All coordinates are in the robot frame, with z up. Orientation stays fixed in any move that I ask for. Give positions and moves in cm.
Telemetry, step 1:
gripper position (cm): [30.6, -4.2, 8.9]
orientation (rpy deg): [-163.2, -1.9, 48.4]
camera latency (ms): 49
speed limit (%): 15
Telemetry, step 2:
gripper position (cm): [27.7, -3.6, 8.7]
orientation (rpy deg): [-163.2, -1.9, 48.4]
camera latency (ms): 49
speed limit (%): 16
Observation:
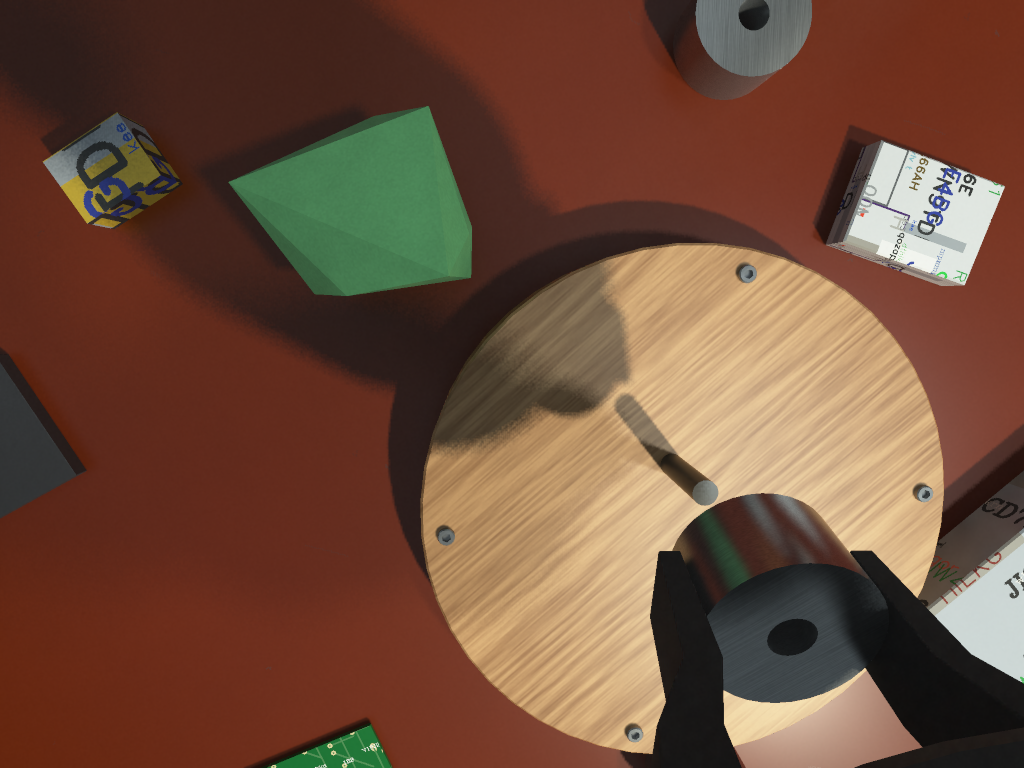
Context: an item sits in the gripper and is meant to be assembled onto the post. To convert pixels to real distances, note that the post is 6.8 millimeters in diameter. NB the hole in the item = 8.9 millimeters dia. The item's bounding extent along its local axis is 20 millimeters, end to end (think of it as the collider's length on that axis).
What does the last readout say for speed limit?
16%

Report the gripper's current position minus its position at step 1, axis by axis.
[-2.9, 0.6, -0.2]

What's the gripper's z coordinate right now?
8.7

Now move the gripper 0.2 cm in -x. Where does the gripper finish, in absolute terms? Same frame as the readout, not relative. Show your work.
Now at [27.7, -3.6, 8.7]
Move by [-0.2, 0.0, 0.0]
x: 27.7 - 0.2 = 27.5
y: -3.6 + 0.0 = -3.6
z: 8.7 + 0.0 = 8.7
=> [27.5, -3.6, 8.7]
